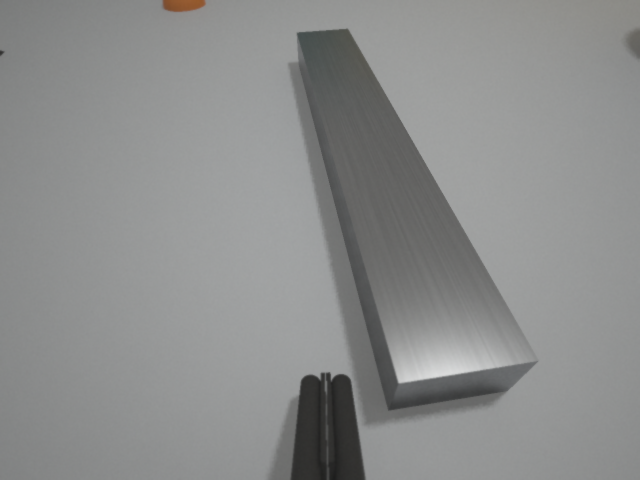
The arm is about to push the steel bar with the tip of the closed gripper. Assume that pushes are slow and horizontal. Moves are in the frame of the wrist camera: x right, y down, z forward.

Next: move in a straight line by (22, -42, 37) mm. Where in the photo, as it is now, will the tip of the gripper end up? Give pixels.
(382, 235)

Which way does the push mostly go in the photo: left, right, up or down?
up

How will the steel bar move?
It slides, and turns counterclockwise by about 10° (seen from above).
